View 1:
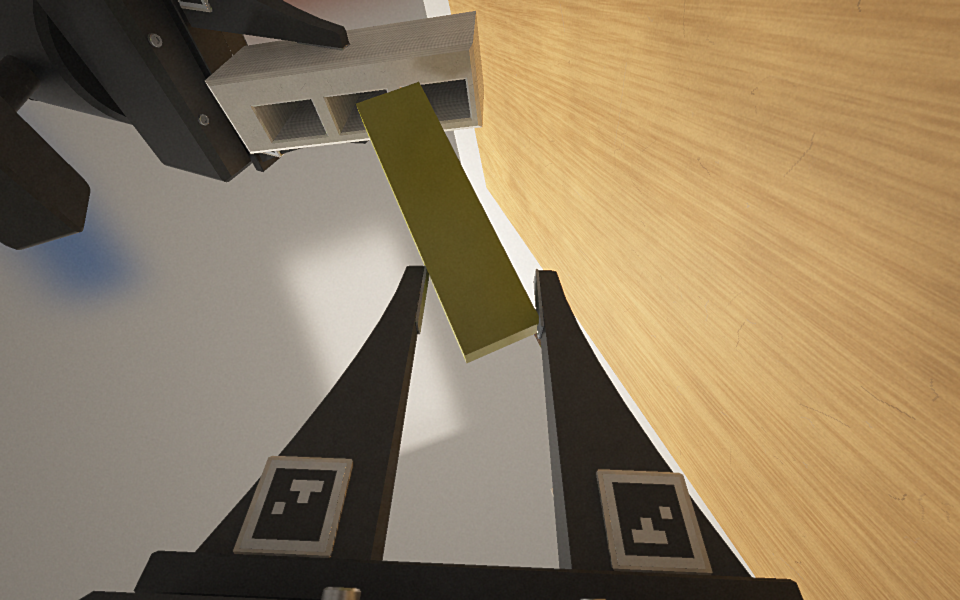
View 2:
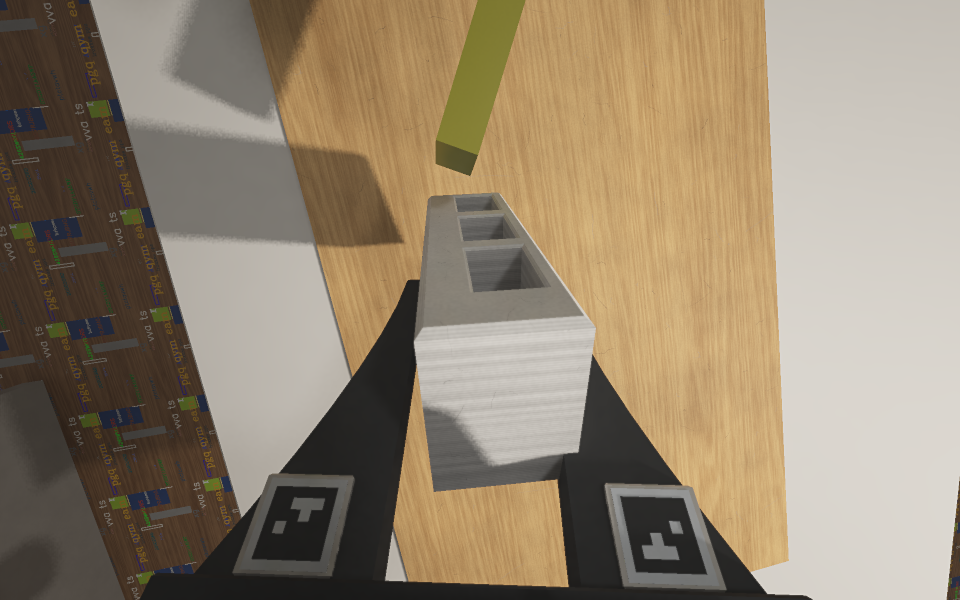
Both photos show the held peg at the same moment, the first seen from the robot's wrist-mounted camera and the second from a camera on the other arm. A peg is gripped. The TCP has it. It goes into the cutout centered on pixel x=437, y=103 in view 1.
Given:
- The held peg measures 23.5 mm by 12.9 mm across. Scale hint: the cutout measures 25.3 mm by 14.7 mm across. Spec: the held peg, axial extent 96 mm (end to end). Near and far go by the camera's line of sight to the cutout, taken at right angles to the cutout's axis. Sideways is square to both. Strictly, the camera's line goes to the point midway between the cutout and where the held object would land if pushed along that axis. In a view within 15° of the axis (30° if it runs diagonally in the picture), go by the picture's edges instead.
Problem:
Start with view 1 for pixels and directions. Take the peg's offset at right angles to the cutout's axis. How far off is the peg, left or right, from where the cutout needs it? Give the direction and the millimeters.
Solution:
15.6 mm left
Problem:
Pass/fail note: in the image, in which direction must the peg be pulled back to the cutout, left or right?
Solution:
Right
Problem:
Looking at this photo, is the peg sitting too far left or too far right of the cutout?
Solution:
It's sitting too far left.
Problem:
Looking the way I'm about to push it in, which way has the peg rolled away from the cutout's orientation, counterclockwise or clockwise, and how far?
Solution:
Clockwise, 2°.
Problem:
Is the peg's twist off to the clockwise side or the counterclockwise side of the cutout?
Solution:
clockwise
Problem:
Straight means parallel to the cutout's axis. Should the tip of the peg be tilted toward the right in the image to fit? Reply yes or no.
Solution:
yes
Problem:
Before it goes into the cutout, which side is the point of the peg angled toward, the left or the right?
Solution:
It's angled toward the left.
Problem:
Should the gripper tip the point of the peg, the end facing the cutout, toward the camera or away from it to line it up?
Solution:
Away from it
